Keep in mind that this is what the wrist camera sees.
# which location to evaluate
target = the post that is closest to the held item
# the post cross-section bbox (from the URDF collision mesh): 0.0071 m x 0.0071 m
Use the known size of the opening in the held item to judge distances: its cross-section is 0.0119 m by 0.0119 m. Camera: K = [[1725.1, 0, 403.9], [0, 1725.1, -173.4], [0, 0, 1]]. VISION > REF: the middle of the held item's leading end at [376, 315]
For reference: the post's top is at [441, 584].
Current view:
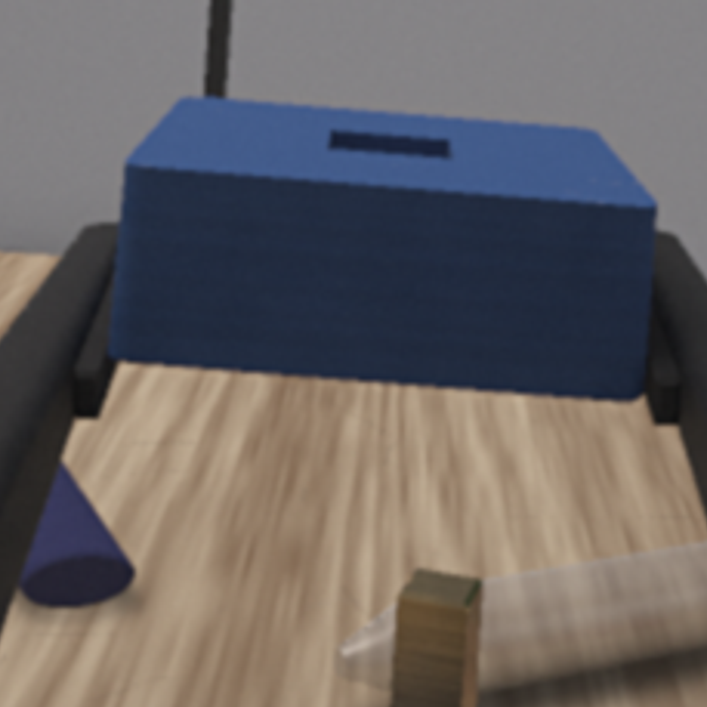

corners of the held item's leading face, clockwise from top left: [169, 245], [582, 278], [646, 406], [103, 362]
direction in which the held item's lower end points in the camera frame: [-0.08, 1.00, -0.03]
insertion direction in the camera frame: [-0.06, 1.00, -0.04]
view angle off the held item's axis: 75.9 degrees
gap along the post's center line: 0.0268 m
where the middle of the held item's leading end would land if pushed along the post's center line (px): [358, 595]

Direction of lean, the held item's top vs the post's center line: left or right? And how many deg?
right, 1.1 degrees

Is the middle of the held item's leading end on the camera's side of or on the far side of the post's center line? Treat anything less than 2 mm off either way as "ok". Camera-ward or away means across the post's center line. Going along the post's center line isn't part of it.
camera's side

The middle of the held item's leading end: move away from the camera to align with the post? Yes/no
yes

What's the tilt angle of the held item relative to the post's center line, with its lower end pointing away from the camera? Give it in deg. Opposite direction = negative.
0.4

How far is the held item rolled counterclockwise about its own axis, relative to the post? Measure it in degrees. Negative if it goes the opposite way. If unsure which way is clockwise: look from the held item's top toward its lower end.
15.9

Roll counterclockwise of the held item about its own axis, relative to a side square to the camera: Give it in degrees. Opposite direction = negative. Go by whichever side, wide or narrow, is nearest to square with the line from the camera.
1.1
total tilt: 1.2 degrees
